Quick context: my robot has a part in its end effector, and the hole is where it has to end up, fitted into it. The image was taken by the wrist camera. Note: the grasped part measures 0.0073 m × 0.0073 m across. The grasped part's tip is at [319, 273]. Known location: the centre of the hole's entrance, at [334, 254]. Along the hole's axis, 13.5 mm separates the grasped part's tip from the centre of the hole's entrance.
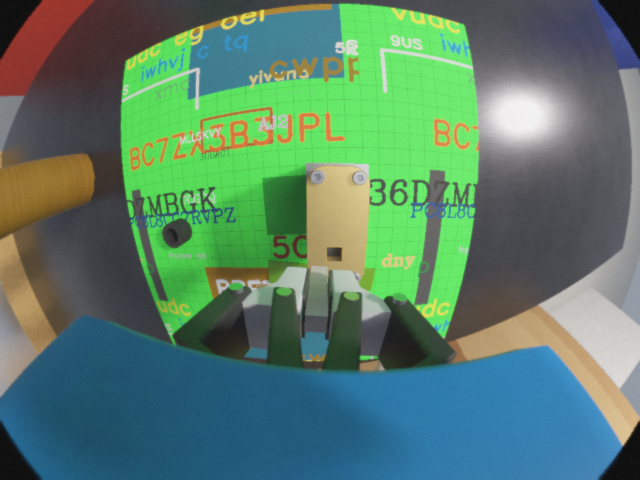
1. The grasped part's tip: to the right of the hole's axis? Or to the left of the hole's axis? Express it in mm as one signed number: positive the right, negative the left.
-7.5
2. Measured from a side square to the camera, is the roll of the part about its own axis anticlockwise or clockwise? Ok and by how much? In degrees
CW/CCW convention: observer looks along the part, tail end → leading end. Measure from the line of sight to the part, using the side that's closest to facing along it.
0.0°
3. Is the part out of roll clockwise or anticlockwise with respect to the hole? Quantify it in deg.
clockwise, 3.1°
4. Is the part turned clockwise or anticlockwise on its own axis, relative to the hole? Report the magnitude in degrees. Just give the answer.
clockwise, 3.1°
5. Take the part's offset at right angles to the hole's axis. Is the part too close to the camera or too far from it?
Too far
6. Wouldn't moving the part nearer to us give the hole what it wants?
Yes
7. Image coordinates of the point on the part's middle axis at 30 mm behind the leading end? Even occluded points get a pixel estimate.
[316, 312]
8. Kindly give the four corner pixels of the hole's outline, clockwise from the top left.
[327, 247], [342, 247], [341, 261], [326, 261]
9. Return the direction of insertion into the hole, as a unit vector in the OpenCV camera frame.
[0.03, -0.33, 0.94]
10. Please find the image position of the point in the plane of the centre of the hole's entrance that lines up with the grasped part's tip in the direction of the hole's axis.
[319, 261]
